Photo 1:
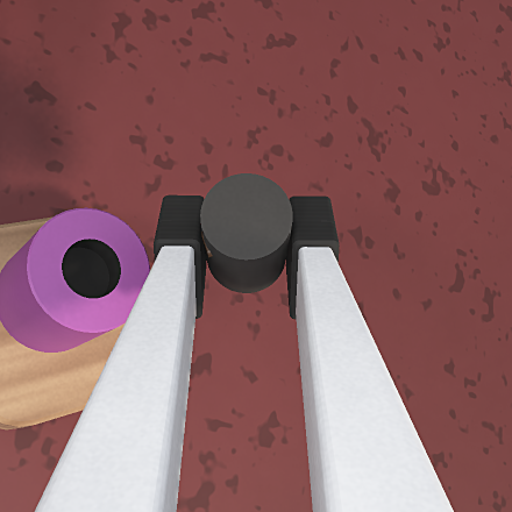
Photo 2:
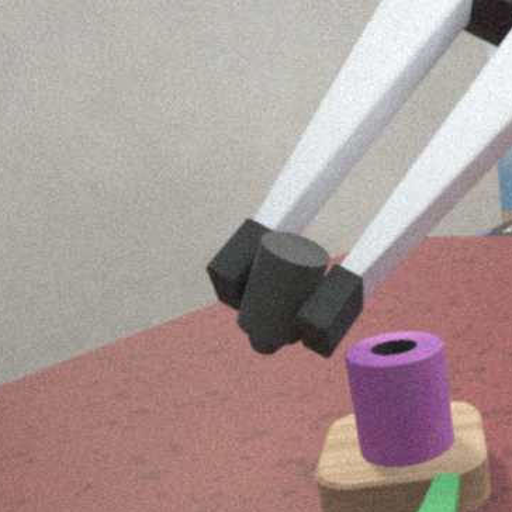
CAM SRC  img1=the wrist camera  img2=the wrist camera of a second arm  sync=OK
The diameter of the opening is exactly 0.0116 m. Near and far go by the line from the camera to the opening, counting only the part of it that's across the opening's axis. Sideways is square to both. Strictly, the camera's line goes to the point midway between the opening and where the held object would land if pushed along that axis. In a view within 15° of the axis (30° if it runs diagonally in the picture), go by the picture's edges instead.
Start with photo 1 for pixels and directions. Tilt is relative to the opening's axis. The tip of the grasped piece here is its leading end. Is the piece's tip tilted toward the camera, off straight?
No.
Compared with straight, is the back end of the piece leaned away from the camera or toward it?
Toward the camera
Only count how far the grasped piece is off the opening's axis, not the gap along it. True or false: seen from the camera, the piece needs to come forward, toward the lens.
True
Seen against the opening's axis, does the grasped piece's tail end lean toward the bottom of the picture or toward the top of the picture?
up
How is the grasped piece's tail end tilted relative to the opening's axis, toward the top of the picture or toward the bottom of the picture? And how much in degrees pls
17° up
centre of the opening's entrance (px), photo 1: (91, 268)
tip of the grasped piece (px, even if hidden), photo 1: (246, 263)
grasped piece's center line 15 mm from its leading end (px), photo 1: (246, 240)
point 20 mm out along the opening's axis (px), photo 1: (131, 240)
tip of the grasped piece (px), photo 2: (263, 347)
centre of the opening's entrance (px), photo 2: (393, 347)
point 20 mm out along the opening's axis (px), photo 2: (382, 267)
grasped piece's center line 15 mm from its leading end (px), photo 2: (280, 297)
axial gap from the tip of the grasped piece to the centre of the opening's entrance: 2 mm
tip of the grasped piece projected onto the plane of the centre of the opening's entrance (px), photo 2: (264, 354)
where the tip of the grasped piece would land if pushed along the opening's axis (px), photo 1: (241, 265)
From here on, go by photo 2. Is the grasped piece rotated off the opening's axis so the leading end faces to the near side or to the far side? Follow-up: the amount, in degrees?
16° to the far side
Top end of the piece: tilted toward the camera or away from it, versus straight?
Toward
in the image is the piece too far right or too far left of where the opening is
too far left
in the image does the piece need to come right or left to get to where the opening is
right
